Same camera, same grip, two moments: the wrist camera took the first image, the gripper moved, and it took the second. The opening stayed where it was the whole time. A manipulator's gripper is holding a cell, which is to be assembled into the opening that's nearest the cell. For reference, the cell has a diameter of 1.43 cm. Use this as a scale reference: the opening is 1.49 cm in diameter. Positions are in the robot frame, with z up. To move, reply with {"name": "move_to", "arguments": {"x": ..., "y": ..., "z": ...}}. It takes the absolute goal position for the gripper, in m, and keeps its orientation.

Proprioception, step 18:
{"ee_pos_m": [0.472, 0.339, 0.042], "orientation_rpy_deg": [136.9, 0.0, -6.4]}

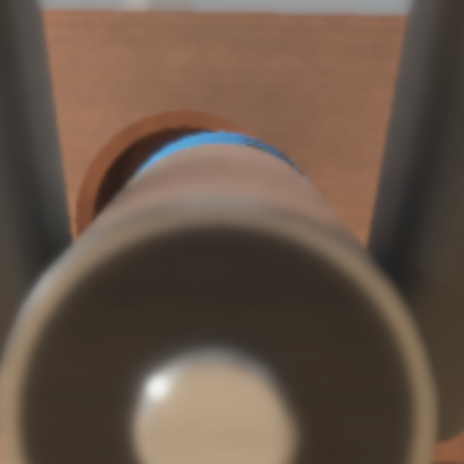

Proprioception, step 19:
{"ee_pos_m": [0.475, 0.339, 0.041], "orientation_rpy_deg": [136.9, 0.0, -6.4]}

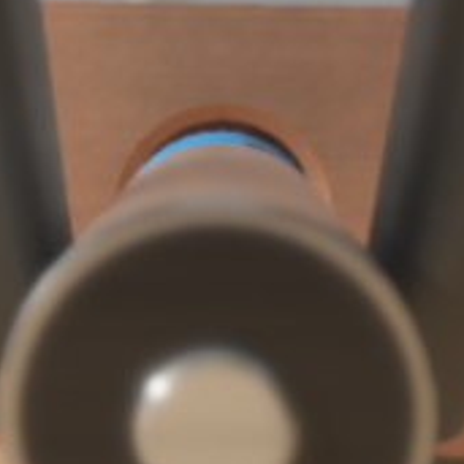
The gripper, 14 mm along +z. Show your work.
Now at [0.475, 0.339, 0.041]
Move by [0.000, 0.000, 0.014]
x: 0.475 + 0.000 = 0.475
y: 0.339 + 0.000 = 0.339
z: 0.041 + 0.014 = 0.055
So: {"name": "move_to", "arguments": {"x": 0.475, "y": 0.339, "z": 0.055}}
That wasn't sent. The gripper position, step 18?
[0.472, 0.339, 0.042]
